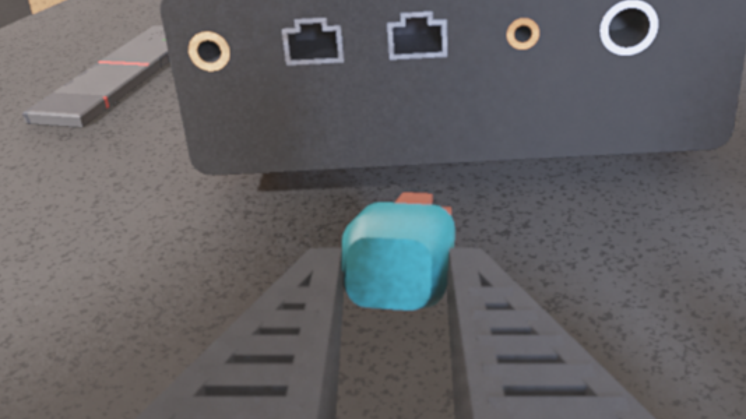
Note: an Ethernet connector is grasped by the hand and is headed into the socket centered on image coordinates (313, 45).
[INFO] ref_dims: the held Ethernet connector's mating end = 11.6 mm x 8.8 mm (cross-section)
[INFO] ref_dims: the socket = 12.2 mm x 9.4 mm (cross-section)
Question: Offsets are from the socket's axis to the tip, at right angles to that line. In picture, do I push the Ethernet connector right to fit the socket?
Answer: No
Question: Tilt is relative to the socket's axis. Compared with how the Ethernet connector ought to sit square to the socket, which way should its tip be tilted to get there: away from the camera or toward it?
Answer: Toward it
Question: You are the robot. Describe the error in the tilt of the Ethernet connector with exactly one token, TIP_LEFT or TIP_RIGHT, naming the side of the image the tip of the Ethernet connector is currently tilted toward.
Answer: TIP_RIGHT
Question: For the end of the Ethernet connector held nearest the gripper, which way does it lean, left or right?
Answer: left
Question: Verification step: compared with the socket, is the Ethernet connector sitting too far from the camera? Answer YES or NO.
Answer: YES
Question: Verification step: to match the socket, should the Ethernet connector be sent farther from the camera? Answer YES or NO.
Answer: NO
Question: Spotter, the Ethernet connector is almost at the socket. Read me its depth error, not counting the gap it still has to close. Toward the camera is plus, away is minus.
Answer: -1.8 mm
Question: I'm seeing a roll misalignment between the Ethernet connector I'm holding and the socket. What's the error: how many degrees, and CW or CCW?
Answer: 3.3° CW
